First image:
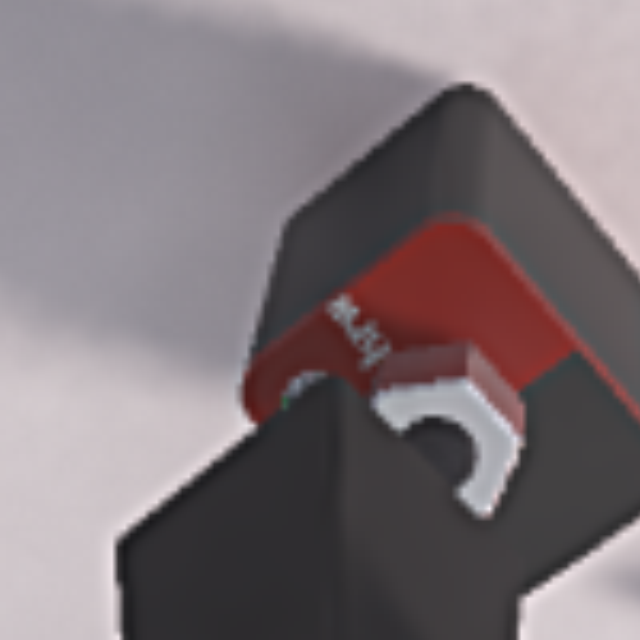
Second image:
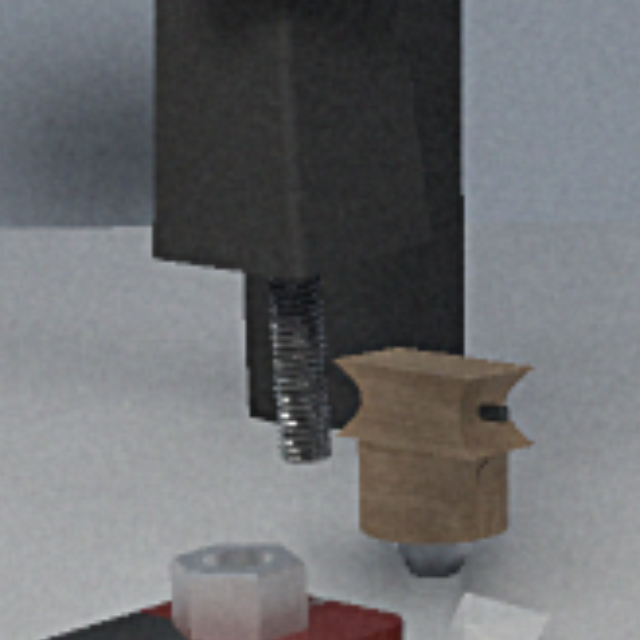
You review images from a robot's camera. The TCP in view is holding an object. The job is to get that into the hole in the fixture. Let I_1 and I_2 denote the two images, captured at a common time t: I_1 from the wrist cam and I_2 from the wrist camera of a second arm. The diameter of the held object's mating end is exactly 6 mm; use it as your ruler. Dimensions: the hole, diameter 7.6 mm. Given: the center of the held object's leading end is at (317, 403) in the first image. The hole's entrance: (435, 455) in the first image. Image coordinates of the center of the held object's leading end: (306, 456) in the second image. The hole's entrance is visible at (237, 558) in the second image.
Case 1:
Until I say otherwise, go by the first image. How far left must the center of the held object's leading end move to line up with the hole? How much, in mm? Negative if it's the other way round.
-10.5
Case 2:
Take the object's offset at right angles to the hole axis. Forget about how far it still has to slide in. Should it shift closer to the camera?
No
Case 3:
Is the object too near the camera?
Yes
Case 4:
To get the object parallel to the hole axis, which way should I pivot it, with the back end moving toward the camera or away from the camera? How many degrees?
2° toward
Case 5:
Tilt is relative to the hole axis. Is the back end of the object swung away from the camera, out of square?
Yes
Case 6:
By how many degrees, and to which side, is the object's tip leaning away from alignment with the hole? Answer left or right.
6 degrees, left
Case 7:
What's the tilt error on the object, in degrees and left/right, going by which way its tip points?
6° left
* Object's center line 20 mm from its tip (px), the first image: (319, 534)
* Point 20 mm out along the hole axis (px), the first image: (424, 572)
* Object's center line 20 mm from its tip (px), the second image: (294, 278)
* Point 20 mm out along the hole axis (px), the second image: (229, 374)
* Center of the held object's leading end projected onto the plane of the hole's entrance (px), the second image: (308, 533)
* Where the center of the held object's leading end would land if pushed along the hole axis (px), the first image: (326, 357)
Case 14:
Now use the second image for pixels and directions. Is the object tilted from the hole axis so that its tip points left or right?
Right
